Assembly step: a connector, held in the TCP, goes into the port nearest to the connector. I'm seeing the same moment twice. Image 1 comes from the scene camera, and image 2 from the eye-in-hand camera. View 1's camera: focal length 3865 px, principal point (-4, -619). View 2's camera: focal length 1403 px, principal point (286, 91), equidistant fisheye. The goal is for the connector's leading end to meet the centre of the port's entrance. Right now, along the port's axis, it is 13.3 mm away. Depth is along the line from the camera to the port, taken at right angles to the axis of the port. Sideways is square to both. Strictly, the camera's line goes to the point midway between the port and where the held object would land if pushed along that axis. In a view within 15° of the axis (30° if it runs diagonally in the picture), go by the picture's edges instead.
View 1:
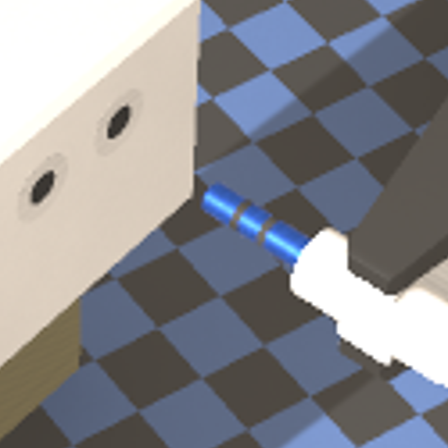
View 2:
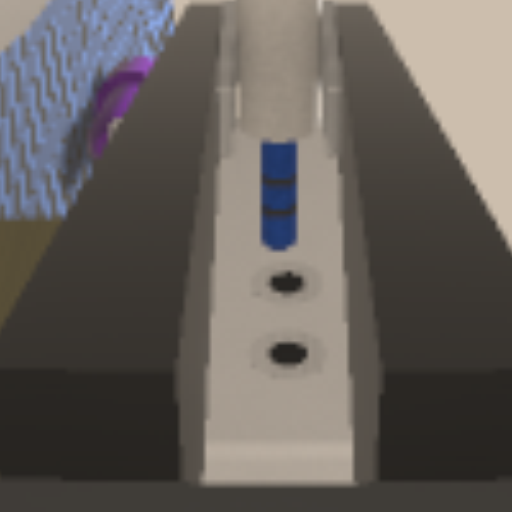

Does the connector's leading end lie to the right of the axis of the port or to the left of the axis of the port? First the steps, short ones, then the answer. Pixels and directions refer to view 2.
Tip at (278, 243), port at (287, 354)
Gap along the axis ≈ 13.3 mm
Pushed straight in, it lands at (278, 347)
Its miss has a component of 9.1 px left
Scale that way ≈ 9.55 px/mm
Offset = 9.1 / 9.55 = 1.0 mm
Final answer: Left
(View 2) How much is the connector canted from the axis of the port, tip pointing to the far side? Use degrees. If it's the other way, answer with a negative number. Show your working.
If it were straight, the connector would be seen about 55° from end-on
It's seen about 55° from end-on
Its rear end leans 55 - 55 = 0°
Final answer: 0
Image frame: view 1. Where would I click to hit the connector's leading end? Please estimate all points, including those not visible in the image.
(209, 194)
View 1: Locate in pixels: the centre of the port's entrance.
(118, 122)
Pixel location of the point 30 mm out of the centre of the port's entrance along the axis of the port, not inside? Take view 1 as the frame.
(341, 261)
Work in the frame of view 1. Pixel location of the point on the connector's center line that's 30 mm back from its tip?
(439, 339)
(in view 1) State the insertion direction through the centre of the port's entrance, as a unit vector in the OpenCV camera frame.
[-0.75, -0.38, 0.54]
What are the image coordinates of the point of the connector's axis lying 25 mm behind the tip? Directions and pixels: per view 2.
(278, 16)
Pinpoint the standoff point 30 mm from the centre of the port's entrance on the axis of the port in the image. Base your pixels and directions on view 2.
(289, 102)
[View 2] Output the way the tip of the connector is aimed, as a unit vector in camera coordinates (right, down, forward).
[0.00, 0.88, 0.48]
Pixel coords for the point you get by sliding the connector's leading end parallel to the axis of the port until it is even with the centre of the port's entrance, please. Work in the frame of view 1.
(112, 133)
